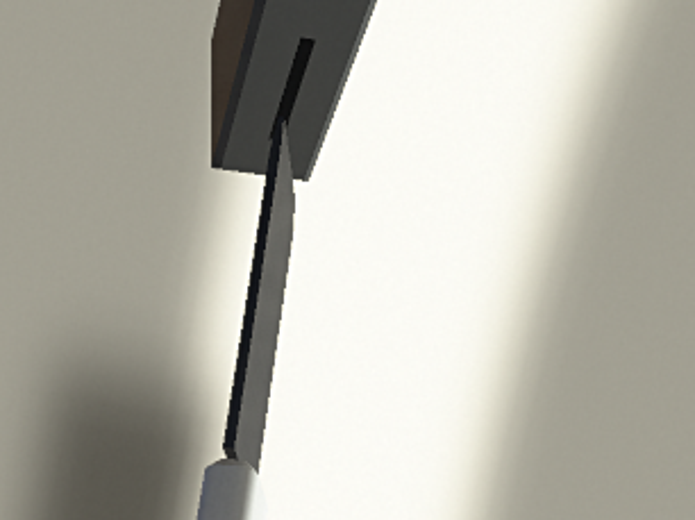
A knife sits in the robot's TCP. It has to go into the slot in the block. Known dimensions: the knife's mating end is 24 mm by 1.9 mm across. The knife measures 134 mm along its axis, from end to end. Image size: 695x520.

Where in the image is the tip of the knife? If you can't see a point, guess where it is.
(287, 160)

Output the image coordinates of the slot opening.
(290, 92)

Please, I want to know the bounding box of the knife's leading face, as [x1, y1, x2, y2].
[278, 116, 295, 199]

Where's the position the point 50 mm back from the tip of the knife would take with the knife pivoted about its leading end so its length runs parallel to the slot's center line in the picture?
(295, 389)

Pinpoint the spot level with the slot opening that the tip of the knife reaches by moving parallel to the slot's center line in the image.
(284, 85)

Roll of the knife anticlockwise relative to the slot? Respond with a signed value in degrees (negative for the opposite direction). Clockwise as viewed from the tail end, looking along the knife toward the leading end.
19.9

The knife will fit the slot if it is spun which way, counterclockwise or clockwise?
clockwise

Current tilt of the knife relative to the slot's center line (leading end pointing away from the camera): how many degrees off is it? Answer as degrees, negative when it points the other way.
-5.0

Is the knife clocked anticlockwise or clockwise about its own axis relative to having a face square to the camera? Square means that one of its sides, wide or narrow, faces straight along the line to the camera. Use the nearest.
anticlockwise

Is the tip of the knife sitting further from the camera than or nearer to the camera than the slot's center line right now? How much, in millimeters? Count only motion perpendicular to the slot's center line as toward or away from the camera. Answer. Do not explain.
nearer, 2 mm

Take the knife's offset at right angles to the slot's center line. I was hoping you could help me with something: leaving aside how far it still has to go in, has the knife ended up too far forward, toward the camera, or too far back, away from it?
forward

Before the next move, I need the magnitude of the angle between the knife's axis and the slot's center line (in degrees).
10.2 deg
